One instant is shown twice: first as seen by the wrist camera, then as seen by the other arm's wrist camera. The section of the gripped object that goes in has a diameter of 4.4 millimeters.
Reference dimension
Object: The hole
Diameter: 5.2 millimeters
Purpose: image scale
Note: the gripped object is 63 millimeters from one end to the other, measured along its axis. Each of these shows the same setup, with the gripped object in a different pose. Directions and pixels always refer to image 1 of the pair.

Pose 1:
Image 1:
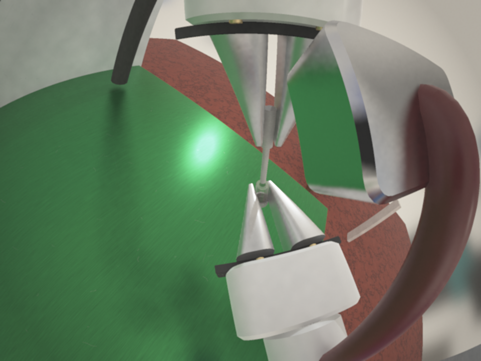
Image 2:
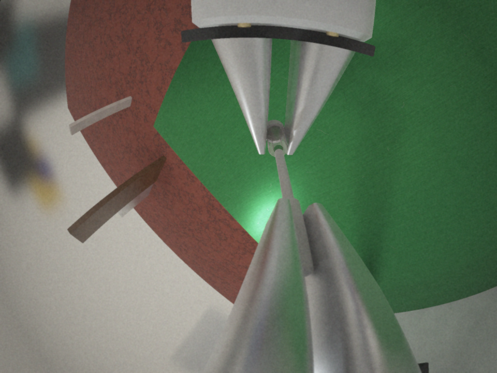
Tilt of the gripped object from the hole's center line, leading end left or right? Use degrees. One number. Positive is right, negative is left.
0
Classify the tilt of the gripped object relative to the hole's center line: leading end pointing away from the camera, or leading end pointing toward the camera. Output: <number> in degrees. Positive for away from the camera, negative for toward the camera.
0
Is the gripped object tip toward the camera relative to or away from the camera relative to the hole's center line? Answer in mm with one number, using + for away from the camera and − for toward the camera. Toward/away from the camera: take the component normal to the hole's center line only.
0
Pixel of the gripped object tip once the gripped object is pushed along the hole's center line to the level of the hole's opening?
(262, 183)

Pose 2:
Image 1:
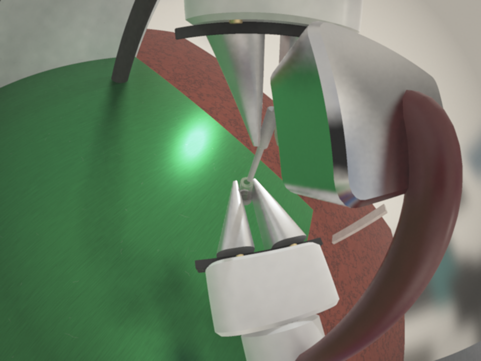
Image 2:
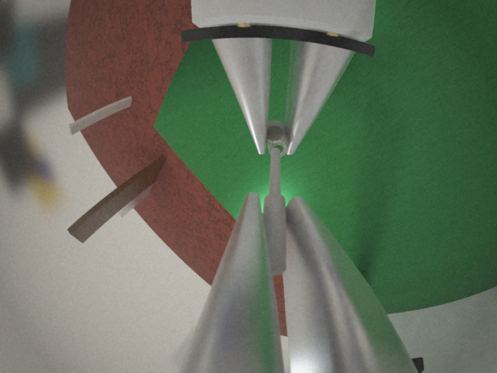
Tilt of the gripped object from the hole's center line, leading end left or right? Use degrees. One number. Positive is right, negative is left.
-7
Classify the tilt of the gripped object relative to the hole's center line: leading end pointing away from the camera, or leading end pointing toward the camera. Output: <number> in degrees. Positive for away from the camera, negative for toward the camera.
0
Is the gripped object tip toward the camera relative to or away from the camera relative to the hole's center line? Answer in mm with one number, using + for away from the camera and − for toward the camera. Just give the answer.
0
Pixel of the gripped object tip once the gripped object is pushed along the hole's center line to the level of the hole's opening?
(249, 182)

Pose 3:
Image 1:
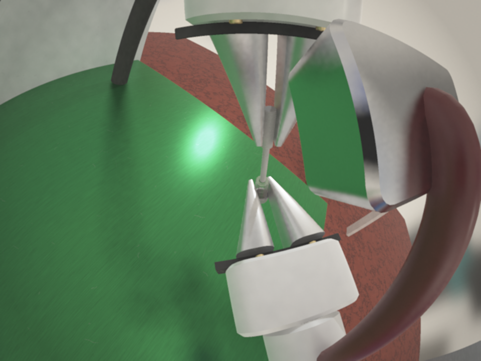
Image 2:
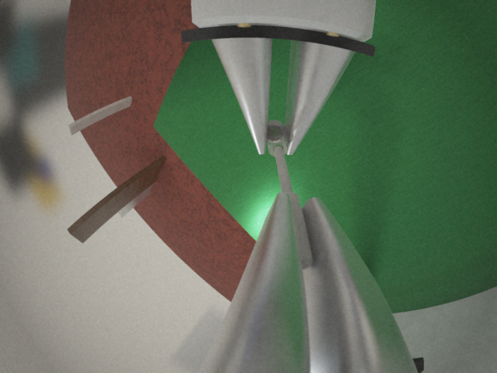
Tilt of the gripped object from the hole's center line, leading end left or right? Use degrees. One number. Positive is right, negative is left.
0
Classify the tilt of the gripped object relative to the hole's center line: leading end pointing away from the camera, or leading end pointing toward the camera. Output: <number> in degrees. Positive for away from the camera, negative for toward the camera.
0
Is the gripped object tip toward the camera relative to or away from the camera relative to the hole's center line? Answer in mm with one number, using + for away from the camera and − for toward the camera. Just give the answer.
0
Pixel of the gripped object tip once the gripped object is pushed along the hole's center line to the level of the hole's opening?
(262, 180)
